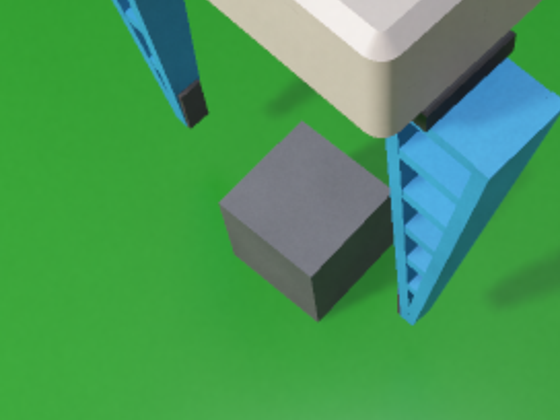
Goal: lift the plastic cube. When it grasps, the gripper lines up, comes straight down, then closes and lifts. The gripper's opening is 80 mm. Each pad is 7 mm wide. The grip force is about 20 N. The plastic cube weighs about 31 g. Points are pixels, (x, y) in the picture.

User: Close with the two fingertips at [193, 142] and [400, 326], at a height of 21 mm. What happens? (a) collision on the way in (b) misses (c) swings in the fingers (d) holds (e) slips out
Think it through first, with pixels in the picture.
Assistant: Way in: clear.
The fingers overlap it by 12 mm from their tips.
Width at the pads: 32 mm
Once gripped, the pads press on it head-on.
Weight: about 31 g
Center of mass: [310, 224], 6 mm horizontally from the middle of where it's gripped
The pads can hold that.
Answer: d
